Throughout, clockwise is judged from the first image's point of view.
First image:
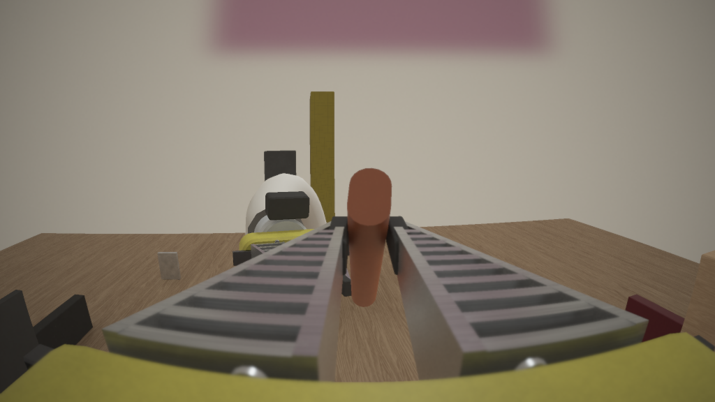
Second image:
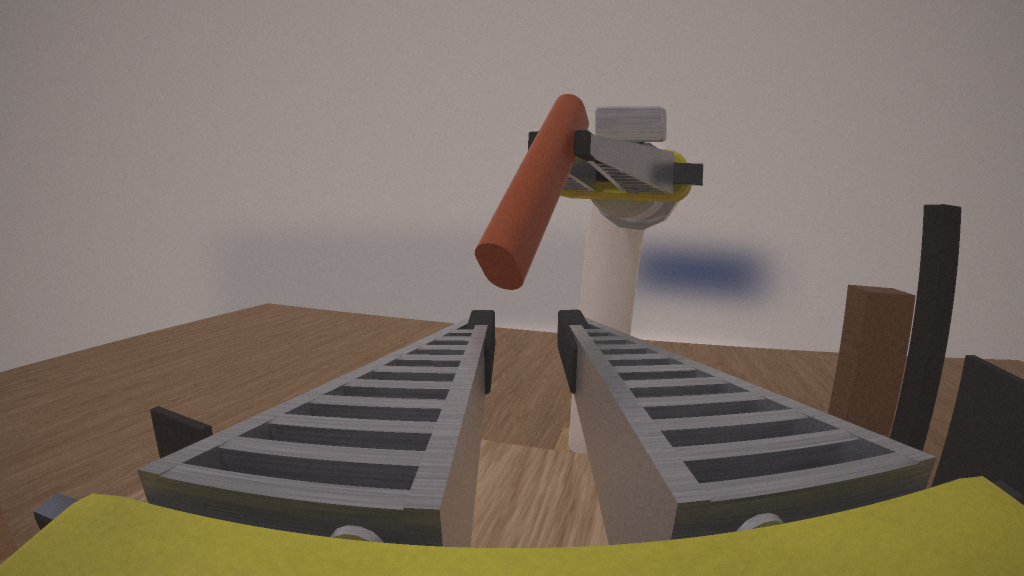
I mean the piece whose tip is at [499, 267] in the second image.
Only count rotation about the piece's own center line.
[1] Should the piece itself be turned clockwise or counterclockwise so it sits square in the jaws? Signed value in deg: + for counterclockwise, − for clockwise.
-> 5
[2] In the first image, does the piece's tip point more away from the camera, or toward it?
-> away
